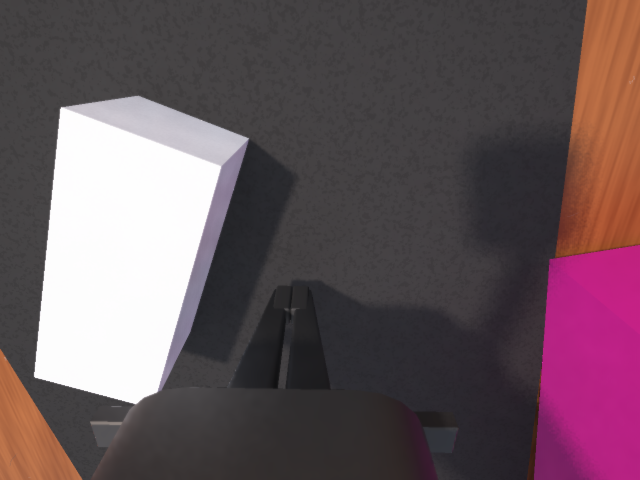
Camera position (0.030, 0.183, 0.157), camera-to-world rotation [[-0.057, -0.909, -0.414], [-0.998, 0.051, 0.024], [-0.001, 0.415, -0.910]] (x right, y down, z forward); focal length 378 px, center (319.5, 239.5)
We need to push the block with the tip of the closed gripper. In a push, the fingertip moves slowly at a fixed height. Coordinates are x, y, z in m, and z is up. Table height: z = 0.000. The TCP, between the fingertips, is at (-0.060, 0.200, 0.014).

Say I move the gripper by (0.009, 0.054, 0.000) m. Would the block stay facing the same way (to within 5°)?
No.
